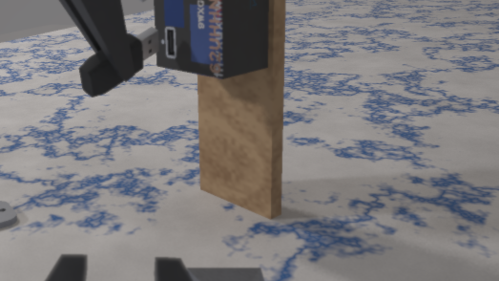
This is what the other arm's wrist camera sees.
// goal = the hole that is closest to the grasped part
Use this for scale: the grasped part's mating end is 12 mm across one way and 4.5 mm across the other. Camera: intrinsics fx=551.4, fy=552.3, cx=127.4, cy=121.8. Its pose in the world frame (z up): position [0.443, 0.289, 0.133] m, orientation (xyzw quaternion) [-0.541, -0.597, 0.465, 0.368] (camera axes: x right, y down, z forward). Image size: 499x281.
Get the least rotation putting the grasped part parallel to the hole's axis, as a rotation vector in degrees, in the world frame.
[-13, -13, 0]
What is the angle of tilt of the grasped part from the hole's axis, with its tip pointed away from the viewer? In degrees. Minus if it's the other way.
-4
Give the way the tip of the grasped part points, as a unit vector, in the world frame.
[-0.66, 0.68, 0.33]
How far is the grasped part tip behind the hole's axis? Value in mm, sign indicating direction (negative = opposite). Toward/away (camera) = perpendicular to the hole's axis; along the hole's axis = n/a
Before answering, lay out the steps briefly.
Tip at [155, 38], hole at [170, 42]
Gap along the axis ≈ 9.0 mm
Pushed straight in, it lands at [170, 35]
Its miss has a component of 0.9 px toward the viewer
Scale that way ≈ 1.37 px/mm
Offset = 0.9 / 1.37 = 0.7 mm
Answer: -0.7
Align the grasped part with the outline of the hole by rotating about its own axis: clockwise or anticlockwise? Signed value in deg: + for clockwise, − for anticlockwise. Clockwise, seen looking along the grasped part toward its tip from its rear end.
-23
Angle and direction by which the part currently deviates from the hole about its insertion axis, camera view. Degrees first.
23° clockwise
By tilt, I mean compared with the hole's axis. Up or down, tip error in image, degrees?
Up 19°
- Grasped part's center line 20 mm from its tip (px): [123, 59]
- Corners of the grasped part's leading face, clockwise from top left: [151, 26], [158, 30], [159, 51], [152, 46]
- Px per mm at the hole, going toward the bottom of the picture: 2.1
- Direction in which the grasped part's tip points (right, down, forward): [0.74, -0.52, 0.42]
